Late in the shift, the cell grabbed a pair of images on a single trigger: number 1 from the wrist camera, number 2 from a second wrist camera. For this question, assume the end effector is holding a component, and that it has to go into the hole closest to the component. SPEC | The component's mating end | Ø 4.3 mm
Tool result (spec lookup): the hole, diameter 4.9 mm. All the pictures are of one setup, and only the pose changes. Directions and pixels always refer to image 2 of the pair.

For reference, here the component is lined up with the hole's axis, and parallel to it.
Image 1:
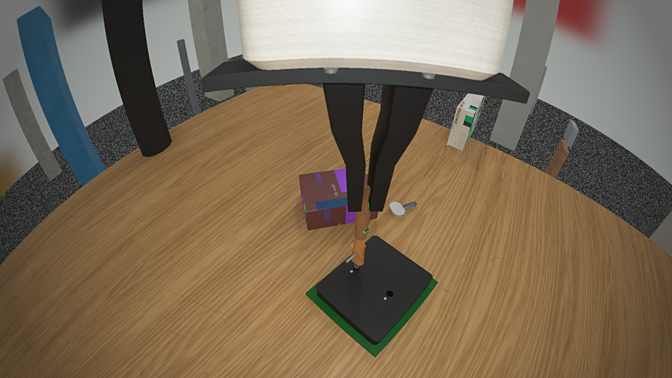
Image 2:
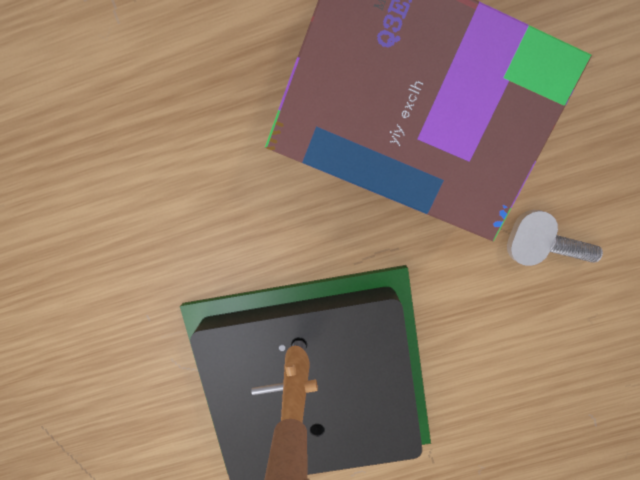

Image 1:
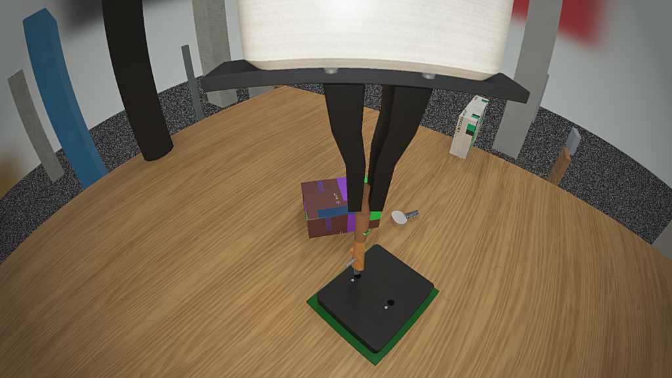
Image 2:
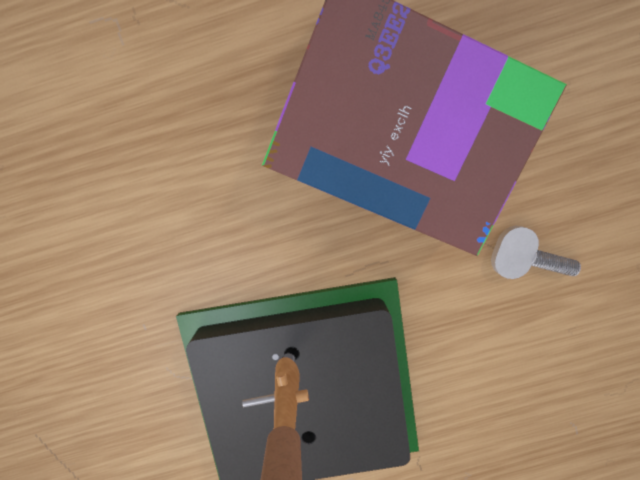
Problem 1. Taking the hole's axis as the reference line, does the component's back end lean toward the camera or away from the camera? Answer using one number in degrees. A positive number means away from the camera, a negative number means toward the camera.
-2
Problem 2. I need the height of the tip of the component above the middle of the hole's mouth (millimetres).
4.8 mm

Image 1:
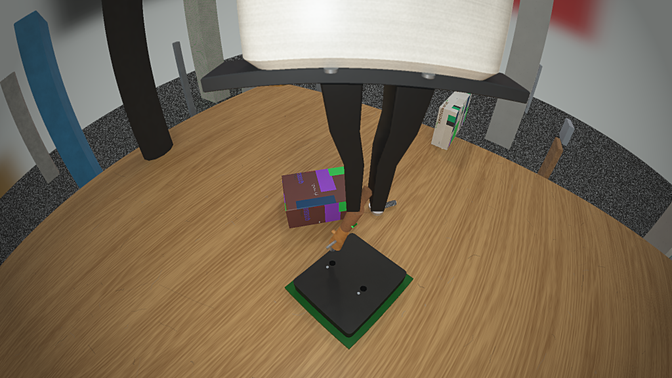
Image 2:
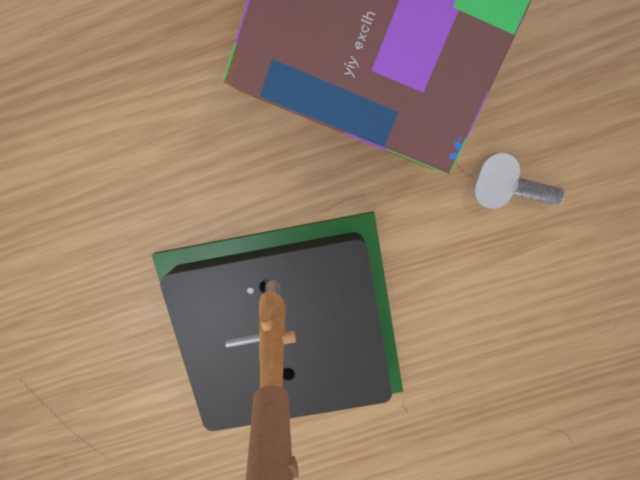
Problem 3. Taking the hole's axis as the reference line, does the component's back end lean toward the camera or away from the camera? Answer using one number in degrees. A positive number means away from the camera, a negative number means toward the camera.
15
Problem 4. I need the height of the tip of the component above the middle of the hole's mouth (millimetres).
11.1 mm
